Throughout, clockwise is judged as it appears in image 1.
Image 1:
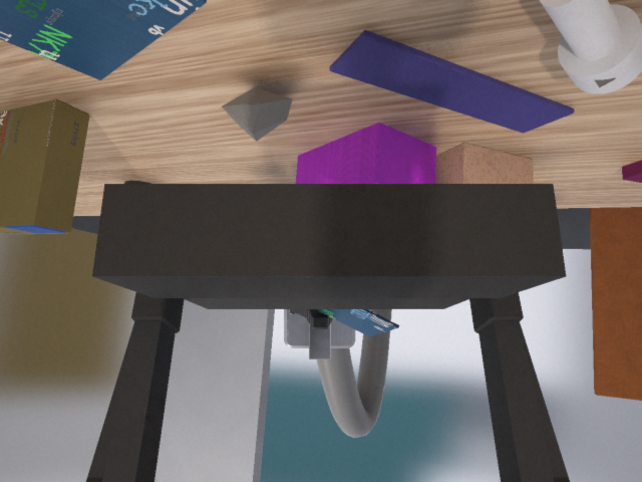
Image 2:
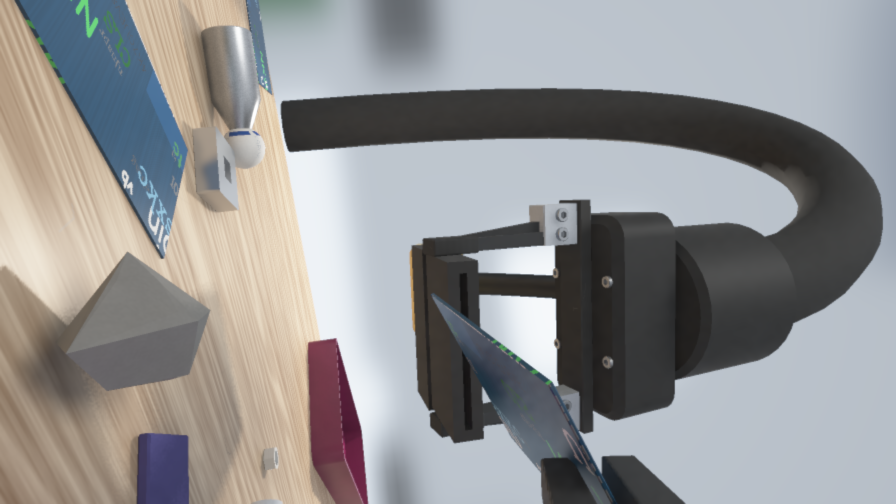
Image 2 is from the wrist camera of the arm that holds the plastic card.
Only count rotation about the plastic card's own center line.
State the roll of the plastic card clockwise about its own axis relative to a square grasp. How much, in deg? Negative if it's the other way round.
27
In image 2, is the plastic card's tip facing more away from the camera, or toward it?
away
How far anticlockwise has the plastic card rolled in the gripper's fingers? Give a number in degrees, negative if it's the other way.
-27
